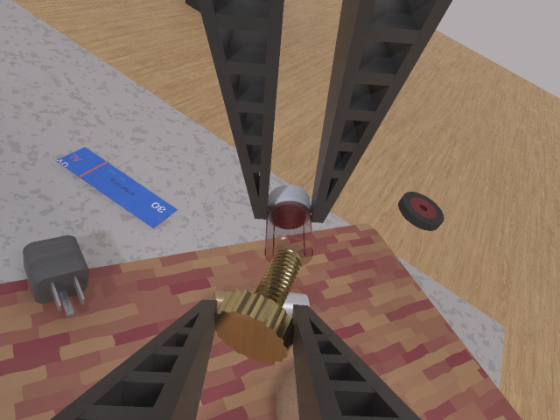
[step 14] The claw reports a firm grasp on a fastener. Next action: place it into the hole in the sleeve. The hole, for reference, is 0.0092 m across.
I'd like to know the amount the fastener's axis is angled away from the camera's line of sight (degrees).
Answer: 52

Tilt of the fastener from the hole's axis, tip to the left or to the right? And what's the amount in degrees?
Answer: 21° right

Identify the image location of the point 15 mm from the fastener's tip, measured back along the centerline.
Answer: (267, 301)

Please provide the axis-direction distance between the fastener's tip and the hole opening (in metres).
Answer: 0.004

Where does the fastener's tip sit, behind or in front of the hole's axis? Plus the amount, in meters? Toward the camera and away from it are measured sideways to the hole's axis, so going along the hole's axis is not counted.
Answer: 0.003 m in front

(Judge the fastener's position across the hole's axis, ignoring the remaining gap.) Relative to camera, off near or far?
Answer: Near

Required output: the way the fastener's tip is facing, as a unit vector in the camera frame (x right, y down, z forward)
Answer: [0.37, -0.63, 0.68]

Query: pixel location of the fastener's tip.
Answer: (289, 258)

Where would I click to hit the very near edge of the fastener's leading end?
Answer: (289, 248)

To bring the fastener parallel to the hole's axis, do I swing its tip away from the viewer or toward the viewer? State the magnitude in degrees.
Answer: 1° toward

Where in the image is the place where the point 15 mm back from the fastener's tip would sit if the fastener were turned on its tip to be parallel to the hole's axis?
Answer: (289, 305)

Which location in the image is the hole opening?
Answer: (288, 254)

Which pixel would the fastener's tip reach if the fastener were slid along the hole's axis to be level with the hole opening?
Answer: (289, 248)
